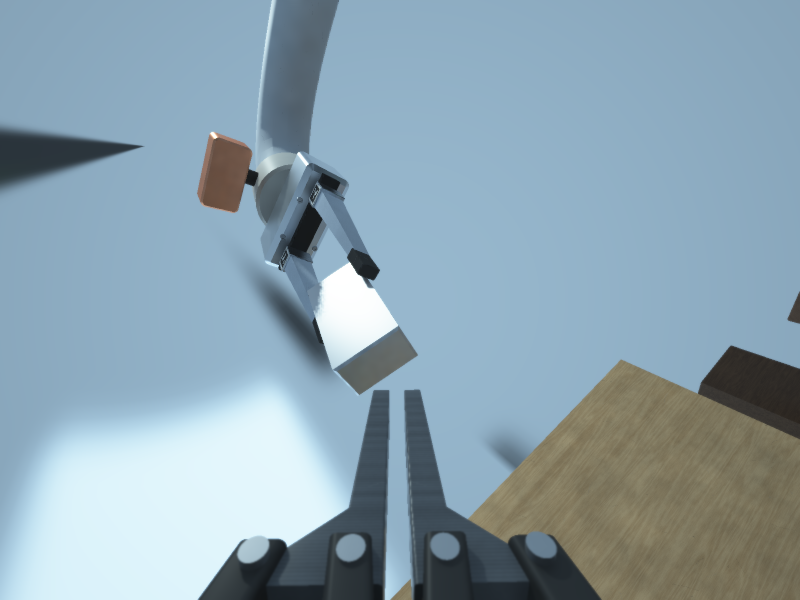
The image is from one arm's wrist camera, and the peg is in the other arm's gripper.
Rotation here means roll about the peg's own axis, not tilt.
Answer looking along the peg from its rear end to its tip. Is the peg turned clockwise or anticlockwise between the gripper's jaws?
anticlockwise

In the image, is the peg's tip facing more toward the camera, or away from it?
toward

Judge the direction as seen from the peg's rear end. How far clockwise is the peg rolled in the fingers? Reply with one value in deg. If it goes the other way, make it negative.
-32

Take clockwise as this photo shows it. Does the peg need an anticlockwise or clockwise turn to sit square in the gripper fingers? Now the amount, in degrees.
anticlockwise, 32°

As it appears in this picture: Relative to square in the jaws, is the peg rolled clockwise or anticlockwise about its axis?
clockwise
